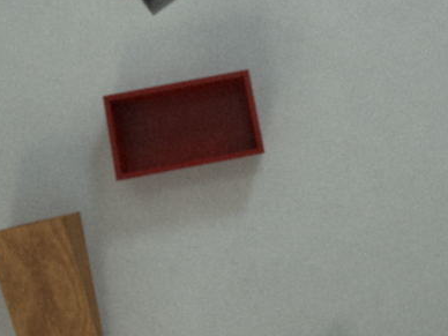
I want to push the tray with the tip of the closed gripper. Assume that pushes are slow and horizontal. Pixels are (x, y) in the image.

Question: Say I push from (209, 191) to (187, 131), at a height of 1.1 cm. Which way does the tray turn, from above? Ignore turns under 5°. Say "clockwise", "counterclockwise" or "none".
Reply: none
